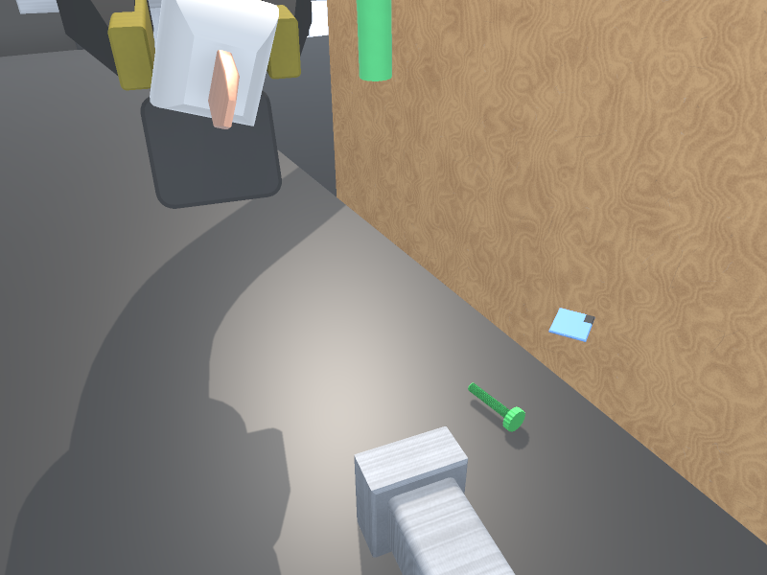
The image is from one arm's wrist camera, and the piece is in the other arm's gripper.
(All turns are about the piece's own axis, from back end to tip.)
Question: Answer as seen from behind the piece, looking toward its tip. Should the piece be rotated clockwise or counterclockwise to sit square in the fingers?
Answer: clockwise
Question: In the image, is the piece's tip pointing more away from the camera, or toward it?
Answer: toward
